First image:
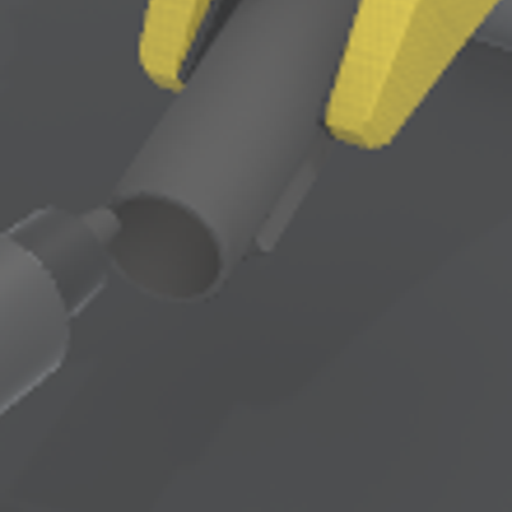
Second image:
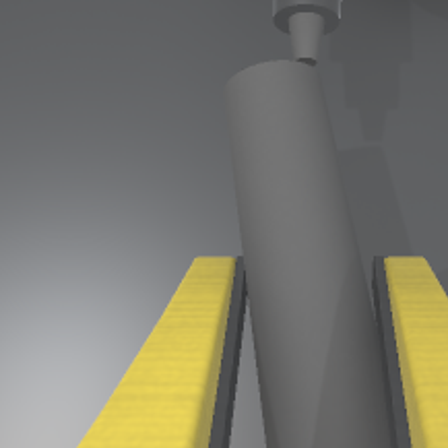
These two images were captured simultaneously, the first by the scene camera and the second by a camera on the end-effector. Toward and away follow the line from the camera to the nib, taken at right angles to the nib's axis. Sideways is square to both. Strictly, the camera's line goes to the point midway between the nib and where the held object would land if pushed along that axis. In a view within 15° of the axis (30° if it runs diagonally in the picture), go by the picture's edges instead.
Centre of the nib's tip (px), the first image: [106, 221]
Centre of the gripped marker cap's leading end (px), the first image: [162, 248]
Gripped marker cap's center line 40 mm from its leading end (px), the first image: [307, 24]
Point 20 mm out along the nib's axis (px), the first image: [218, 135]
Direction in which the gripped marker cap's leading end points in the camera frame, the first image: [-0.38, 0.59, -0.71]
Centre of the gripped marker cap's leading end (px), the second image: [272, 87]
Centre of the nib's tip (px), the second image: [305, 62]
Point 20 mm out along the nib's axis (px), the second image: [302, 198]
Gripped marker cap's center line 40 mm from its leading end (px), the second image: [322, 379]
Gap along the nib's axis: 2.7 mm
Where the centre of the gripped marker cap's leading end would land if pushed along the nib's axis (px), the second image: [273, 70]
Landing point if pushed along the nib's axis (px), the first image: [147, 260]
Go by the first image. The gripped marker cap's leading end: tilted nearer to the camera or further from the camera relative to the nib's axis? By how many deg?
Nearer, 2 deg
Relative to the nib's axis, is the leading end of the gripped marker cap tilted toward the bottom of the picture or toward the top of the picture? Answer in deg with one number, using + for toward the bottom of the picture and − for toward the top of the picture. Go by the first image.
13
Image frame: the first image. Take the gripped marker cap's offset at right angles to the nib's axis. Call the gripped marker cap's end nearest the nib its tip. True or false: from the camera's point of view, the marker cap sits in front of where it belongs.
True
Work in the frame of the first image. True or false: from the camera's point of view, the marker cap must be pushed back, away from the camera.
True
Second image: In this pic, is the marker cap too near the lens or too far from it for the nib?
Too far
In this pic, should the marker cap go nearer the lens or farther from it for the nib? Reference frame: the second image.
Nearer
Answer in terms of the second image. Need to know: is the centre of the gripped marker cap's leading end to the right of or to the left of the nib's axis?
Left
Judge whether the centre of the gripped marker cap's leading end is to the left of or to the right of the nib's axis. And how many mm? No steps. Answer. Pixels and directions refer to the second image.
Left, 4.7 mm
